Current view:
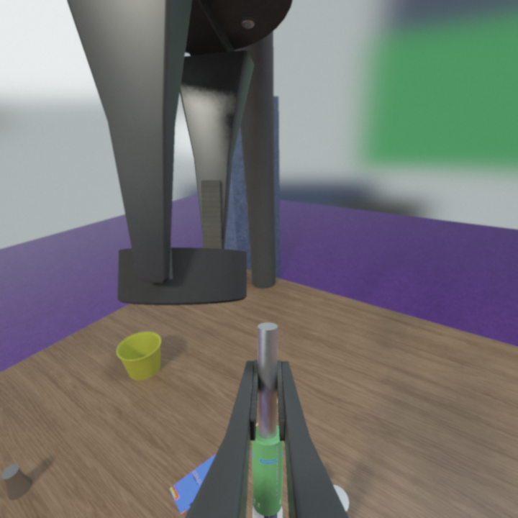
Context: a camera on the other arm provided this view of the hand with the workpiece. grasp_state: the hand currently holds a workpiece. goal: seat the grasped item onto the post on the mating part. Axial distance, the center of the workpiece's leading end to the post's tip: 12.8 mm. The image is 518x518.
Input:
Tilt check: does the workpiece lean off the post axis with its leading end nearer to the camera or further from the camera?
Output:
nearer
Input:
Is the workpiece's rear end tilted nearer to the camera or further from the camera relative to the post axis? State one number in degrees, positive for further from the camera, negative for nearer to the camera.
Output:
11.4
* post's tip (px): (267, 326)
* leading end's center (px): (185, 298)
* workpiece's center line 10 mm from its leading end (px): (185, 271)
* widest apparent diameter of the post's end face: 20 px
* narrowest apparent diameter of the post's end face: 8 px
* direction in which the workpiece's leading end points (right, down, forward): [0.00, 1.00, -0.06]
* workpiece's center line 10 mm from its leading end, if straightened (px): (184, 272)
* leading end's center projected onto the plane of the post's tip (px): (186, 331)
